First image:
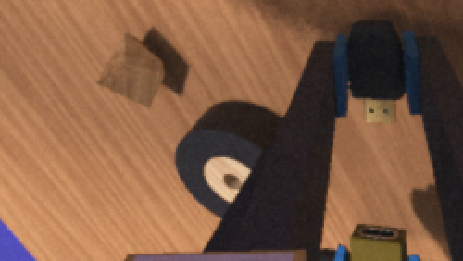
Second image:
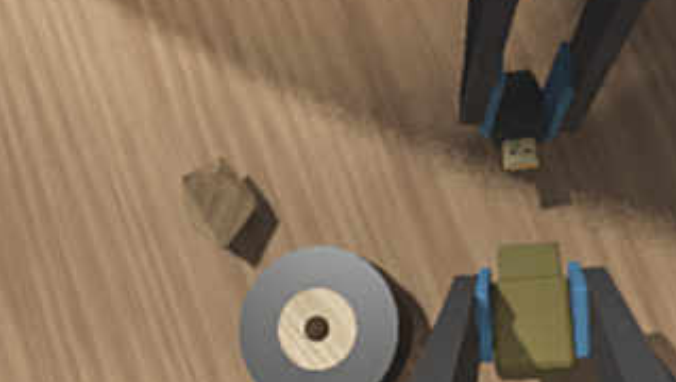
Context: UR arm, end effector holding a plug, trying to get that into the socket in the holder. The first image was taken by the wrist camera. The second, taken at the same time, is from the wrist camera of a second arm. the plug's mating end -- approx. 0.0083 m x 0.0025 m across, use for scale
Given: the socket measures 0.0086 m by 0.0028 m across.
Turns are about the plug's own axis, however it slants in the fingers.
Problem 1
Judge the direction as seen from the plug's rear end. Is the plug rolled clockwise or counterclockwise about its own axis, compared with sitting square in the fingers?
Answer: clockwise
